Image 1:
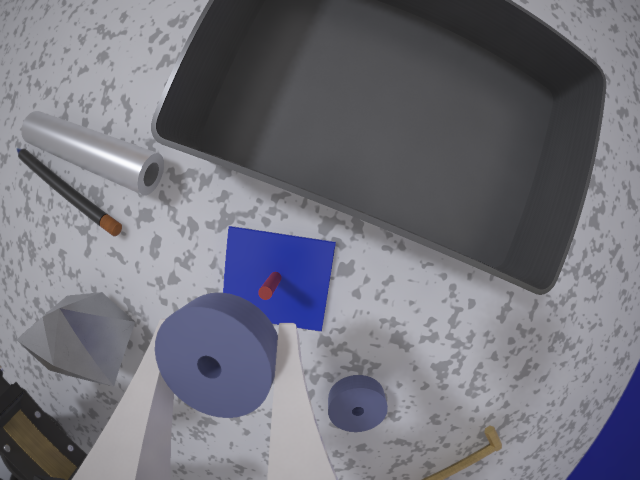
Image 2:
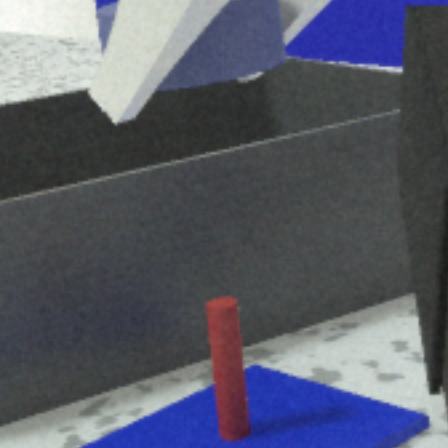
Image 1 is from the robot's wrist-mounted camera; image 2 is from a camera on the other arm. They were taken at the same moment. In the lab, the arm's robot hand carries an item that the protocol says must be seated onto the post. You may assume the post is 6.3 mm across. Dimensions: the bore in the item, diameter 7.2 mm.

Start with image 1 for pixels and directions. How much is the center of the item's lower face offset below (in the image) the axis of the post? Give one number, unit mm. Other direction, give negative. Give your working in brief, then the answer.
Leading end at (226, 345), post at (265, 293)
Gap along the axis ≈ 47.7 mm
Pushed straight on, it lands at (259, 297)
Its miss has a component of 4.9 px toward the bottom of the picture
Scale that way ≈ 2.12 px/mm
Offset = 4.9 / 2.12 = 2.3 mm
Answer: 2.3
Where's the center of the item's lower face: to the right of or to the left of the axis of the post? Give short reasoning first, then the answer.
Leading end at (226, 345), post at (265, 293)
Gap along the axis ≈ 47.7 mm
Pushed straight on, it lands at (259, 297)
Its miss has a component of 6.0 px left
Scale that way ≈ 2.17 px/mm
Offset = 6.0 / 2.17 = 2.8 mm
Answer: left
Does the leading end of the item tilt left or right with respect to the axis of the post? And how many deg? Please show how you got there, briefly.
Leading end at (226, 345)
10 mm back along its center line: (214, 360)
If it were straight, that would be at (216, 361)
The difference has a component of 1.0 px left
At about 3.28 px/mm, that's 1.0 / 3.28 = 0.3 mm
Its tail end leans asin(0.3 / 10) = 2° that way, so its leading end points right
Answer: 2 degrees right
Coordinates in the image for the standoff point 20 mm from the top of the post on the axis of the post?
(254, 308)
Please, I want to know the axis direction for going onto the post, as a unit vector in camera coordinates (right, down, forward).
[0.02, -0.13, 0.99]
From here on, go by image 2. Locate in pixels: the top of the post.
(221, 303)
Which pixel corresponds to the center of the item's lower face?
(197, 71)
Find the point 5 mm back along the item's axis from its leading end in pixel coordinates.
(193, 45)
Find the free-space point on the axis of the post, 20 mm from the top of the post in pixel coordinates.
(211, 205)
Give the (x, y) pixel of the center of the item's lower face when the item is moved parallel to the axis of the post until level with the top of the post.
(222, 309)
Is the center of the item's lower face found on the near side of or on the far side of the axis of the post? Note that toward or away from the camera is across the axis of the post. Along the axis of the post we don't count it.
near side
